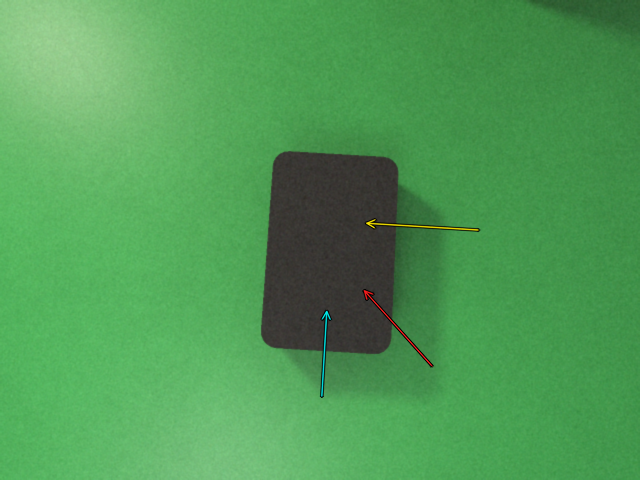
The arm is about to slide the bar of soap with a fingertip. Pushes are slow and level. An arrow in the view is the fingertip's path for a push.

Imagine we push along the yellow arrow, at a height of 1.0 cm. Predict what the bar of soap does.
It slides, and turns counterclockwise by about 10° (seen from above).
